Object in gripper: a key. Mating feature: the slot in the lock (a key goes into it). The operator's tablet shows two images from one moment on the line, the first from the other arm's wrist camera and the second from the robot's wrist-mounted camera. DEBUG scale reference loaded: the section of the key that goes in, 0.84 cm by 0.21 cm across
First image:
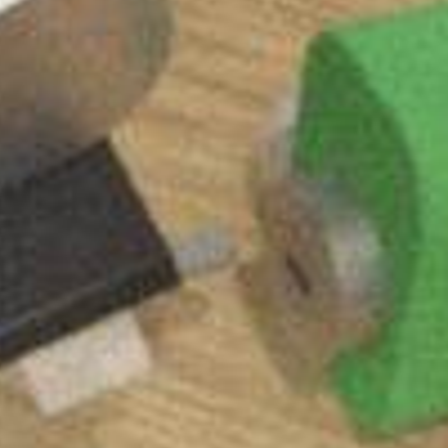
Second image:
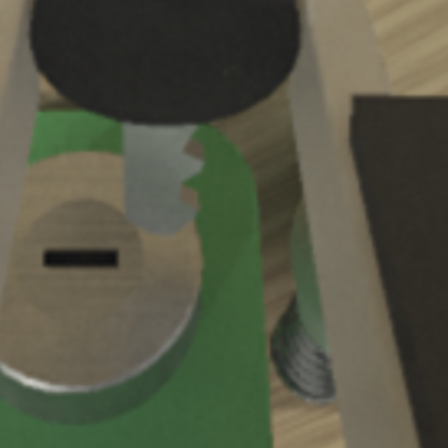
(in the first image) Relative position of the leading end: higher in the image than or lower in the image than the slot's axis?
higher

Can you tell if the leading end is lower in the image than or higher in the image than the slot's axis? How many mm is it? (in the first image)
higher, 6.7 mm

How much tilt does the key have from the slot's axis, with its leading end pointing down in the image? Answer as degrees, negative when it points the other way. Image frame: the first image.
0

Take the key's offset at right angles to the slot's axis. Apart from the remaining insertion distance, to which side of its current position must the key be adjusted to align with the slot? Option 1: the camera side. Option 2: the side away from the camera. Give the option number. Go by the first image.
1
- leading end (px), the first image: (232, 242)
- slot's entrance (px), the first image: (297, 273)
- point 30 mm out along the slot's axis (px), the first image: (104, 320)
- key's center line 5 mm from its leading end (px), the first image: (201, 250)
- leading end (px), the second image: (162, 225)
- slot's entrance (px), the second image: (80, 258)
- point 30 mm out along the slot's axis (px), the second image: (70, 90)
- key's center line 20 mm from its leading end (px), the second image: (164, 113)
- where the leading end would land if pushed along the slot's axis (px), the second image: (162, 258)
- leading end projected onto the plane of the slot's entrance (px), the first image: (273, 233)

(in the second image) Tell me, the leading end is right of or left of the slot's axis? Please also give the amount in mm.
right, 9.3 mm

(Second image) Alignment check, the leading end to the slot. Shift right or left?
left
